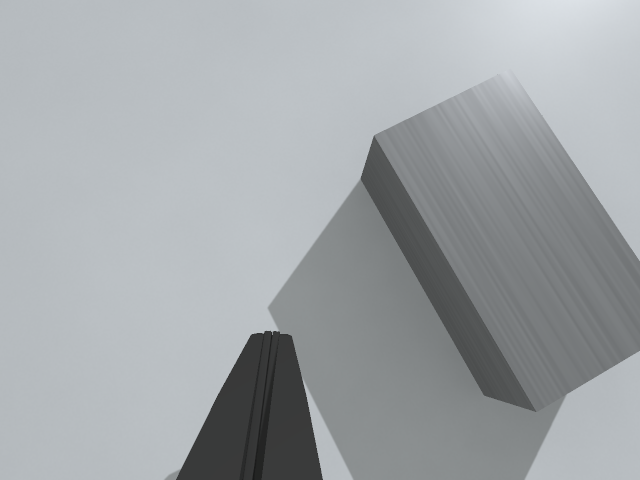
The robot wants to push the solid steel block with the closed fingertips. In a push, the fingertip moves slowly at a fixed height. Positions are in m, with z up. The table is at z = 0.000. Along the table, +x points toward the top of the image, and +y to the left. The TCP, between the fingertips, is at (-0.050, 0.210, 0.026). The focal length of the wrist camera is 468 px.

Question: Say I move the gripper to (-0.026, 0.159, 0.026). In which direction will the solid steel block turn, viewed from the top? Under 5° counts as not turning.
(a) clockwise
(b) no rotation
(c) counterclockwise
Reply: b

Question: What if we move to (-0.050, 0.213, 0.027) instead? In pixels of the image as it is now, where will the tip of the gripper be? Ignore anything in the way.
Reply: (261, 347)
